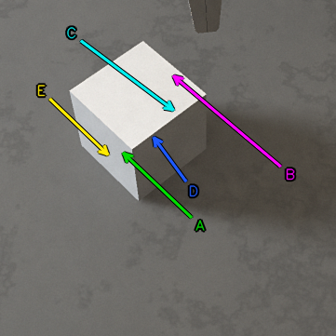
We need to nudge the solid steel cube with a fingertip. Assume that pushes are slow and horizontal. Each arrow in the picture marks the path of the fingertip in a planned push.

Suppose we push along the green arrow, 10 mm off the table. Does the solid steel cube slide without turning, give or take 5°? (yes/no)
no
